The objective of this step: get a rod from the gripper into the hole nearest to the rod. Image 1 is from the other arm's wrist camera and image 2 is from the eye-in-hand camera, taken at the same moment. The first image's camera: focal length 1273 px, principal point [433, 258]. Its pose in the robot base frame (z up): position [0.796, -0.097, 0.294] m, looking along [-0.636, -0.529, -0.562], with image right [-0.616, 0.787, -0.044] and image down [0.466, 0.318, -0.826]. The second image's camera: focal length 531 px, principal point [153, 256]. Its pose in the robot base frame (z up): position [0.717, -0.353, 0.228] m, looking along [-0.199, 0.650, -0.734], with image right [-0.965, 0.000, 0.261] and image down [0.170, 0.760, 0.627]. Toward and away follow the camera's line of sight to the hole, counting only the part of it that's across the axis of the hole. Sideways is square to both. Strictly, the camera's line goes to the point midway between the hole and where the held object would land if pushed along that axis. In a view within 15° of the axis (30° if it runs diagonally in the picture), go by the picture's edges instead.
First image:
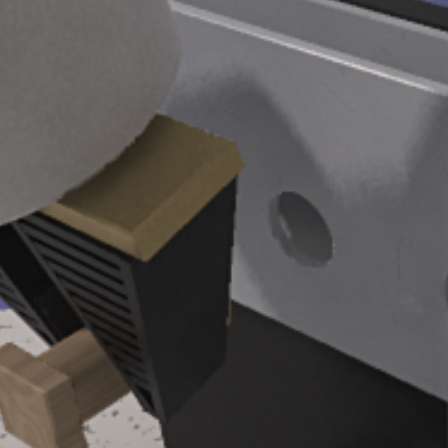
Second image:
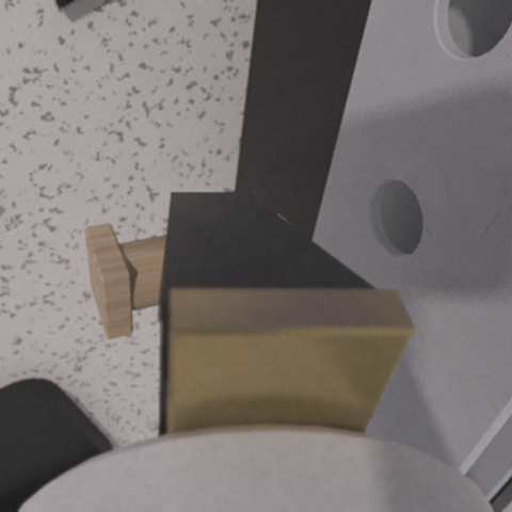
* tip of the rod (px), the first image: [210, 294]
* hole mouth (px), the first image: [299, 230]
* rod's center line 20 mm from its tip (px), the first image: [137, 341]
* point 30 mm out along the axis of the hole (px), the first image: [201, 295]
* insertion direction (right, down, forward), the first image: [0.62, -0.47, 0.64]
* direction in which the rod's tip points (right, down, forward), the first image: [0.62, -0.45, 0.65]
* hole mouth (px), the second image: [394, 218]
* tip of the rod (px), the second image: [287, 244]
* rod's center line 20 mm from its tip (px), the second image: [210, 260]
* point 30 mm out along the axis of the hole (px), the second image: [284, 238]
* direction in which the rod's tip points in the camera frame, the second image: [0.96, -0.19, 0.21]
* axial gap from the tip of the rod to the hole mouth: 29.0 mm
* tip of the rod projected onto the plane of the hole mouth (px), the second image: [393, 225]
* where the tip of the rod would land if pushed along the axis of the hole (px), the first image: [305, 231]
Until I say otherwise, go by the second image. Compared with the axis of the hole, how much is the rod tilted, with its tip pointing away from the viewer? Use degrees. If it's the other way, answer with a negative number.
+1
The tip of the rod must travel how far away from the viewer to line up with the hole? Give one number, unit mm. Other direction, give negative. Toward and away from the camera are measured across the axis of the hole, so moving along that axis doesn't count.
-1.0
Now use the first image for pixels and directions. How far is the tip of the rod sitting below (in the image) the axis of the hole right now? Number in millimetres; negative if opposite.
+1.0
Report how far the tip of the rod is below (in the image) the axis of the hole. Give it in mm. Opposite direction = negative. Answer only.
+1.0
